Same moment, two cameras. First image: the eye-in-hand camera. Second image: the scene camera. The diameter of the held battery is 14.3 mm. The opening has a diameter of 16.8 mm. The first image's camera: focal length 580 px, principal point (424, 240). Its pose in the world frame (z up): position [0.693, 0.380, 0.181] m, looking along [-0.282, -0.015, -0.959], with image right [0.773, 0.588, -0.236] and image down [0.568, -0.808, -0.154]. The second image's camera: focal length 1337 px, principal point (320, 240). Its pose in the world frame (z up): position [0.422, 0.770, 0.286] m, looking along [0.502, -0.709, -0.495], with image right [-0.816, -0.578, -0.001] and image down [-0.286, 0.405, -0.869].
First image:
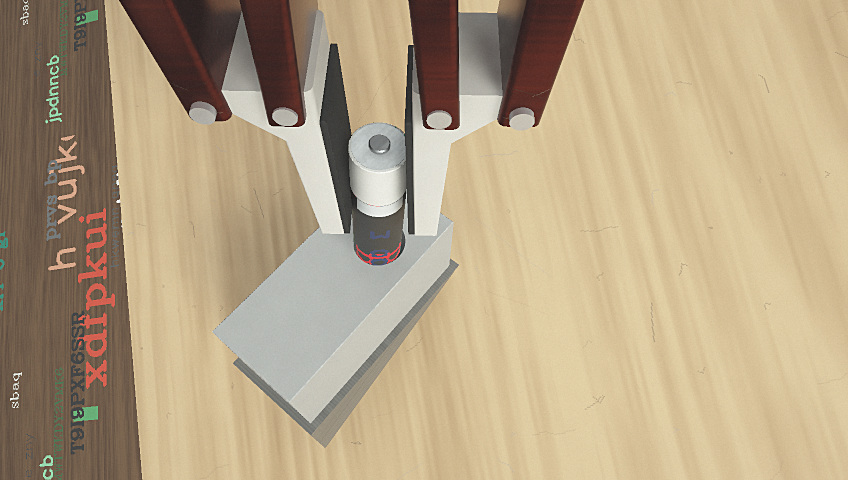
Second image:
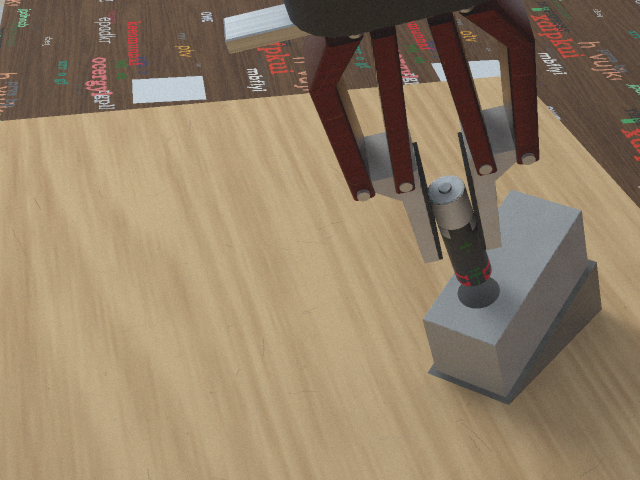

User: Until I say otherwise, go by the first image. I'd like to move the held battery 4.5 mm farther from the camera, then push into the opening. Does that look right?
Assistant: Not yet. Tilt the held battery's tail end 4° left, pivoting on its tip. Then make that move, and push it straight in.
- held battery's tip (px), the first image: (377, 244)
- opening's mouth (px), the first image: (379, 241)
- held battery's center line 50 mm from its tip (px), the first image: (379, 146)
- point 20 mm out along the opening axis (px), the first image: (374, 210)
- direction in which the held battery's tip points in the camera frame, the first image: [-0.08, 0.46, 0.89]
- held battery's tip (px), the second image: (474, 272)
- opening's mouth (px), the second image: (478, 291)
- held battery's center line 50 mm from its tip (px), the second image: (445, 189)
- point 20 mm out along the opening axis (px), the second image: (471, 259)
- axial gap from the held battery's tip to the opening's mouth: 6.7 mm
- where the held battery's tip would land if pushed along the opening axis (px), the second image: (476, 283)
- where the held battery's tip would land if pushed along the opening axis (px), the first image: (378, 254)
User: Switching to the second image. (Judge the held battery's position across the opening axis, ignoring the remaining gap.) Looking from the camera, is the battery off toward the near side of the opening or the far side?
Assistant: Far side
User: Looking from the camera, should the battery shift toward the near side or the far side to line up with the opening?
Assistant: Near side
